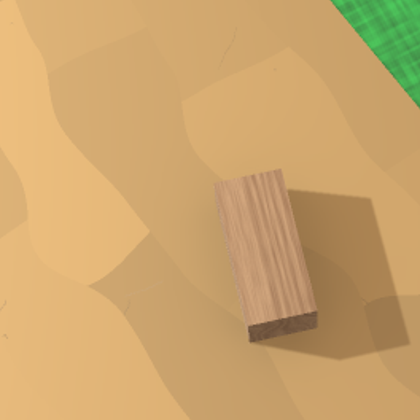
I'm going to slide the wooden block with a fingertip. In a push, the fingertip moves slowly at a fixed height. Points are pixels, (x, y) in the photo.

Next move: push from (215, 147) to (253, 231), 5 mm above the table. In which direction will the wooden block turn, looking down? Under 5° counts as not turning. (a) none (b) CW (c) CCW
a

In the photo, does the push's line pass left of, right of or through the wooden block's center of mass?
Through it

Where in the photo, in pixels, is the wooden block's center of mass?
(265, 255)

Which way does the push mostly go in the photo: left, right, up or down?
down
